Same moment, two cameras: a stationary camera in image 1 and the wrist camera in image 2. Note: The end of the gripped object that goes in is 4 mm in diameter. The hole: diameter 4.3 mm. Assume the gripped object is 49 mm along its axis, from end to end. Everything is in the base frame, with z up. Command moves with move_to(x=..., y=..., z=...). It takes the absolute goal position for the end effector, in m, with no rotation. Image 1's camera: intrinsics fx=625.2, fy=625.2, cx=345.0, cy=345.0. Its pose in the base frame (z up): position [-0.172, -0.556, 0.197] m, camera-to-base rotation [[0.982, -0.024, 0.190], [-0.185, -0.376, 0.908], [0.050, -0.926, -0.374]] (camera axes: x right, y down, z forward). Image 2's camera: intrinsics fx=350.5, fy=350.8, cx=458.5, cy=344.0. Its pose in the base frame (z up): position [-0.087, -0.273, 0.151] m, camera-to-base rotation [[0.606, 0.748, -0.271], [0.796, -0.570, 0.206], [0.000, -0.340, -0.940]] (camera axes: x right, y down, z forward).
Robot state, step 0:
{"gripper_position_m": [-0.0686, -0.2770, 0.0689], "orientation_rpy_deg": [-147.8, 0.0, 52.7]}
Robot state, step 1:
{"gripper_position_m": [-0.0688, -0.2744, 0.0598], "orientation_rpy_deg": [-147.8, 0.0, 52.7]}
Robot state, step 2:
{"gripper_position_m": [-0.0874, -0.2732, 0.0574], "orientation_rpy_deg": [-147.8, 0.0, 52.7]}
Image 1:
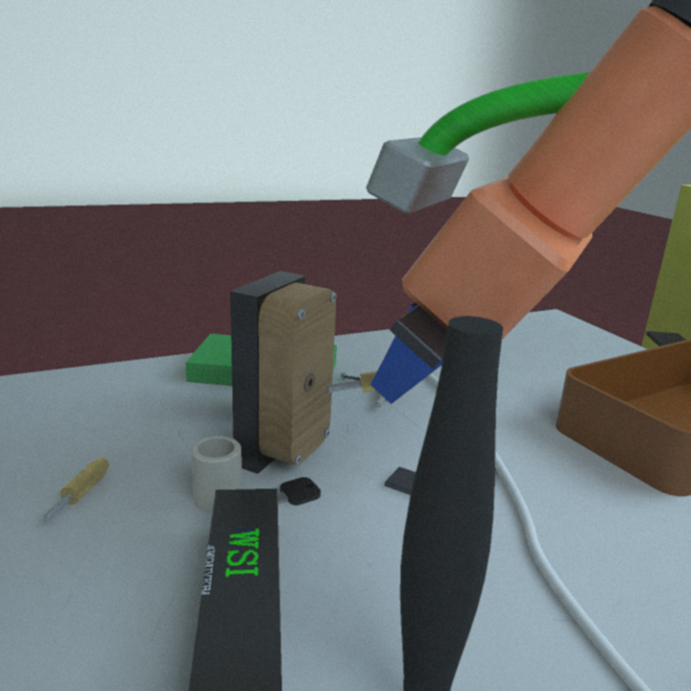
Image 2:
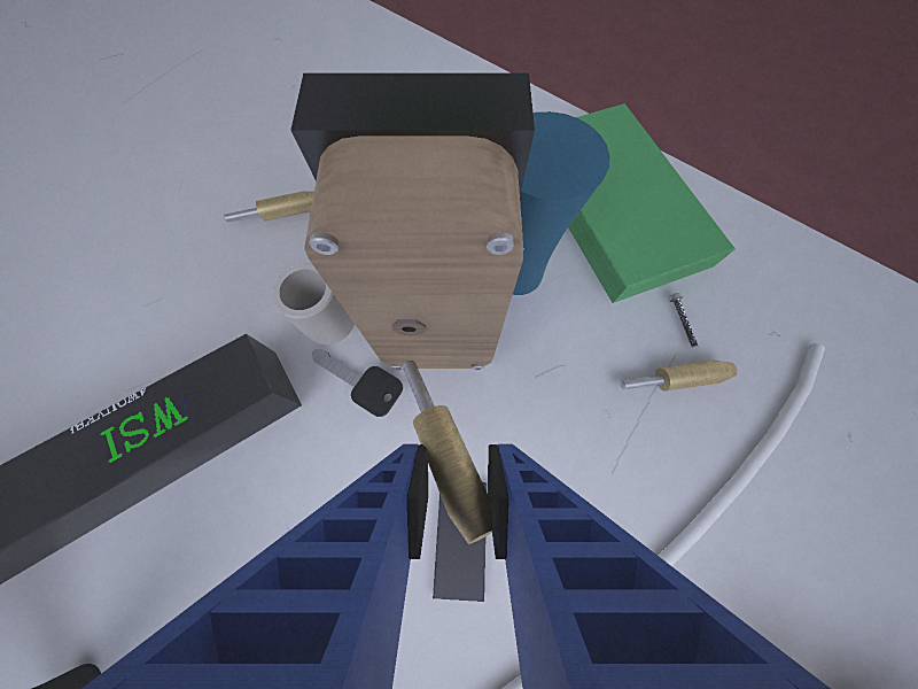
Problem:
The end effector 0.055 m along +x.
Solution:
move_to(x=-0.0324, y=-0.2732, z=0.0574)

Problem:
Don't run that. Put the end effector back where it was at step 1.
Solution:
move_to(x=-0.0688, y=-0.2744, z=0.0598)

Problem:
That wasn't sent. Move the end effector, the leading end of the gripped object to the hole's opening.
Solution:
move_to(x=-0.0959, y=-0.2670, z=0.0583)
